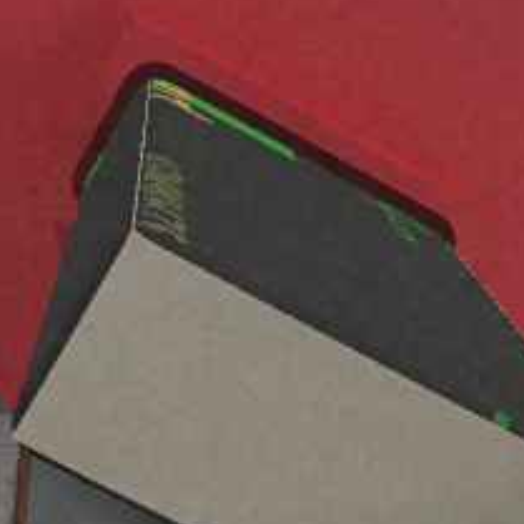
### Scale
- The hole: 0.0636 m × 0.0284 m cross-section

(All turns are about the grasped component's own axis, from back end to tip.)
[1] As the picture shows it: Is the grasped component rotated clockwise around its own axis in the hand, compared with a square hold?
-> yes

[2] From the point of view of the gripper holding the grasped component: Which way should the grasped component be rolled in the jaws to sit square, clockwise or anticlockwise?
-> anticlockwise

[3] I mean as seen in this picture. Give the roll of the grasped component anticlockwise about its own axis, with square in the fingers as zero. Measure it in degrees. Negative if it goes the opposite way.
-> -27.7

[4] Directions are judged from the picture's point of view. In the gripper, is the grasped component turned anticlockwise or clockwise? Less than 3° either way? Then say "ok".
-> clockwise
